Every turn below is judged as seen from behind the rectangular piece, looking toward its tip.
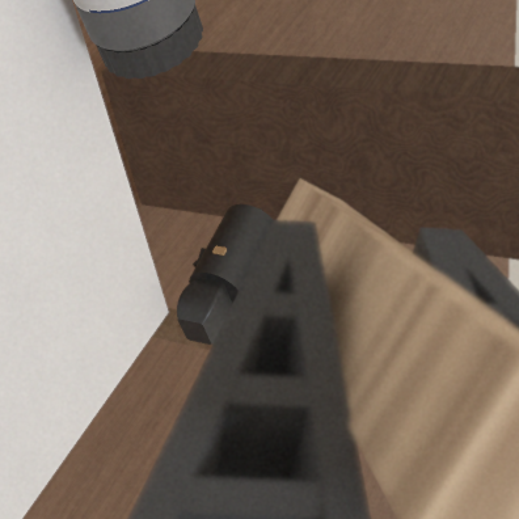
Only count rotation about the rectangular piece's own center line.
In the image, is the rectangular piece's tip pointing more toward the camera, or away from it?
Away

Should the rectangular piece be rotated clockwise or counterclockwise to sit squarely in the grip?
Counterclockwise

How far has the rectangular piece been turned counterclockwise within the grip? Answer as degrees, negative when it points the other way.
-24.2
